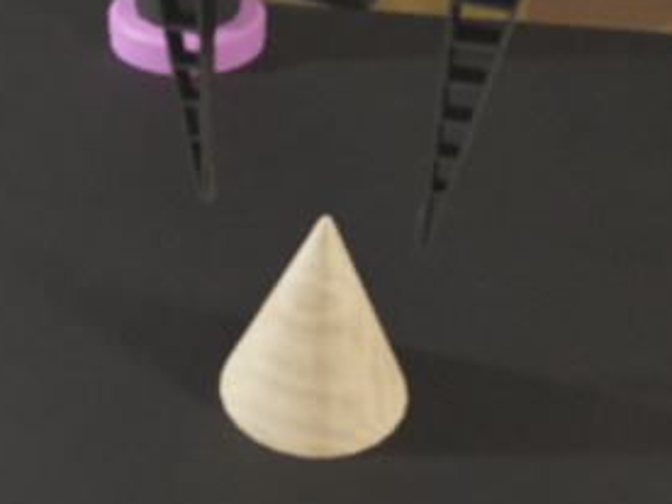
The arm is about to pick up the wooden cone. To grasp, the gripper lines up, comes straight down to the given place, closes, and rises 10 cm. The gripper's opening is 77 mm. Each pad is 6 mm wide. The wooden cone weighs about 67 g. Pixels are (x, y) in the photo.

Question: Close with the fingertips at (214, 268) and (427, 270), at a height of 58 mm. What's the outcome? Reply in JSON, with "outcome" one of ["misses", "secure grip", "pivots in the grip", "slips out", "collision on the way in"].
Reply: {"outcome": "secure grip"}
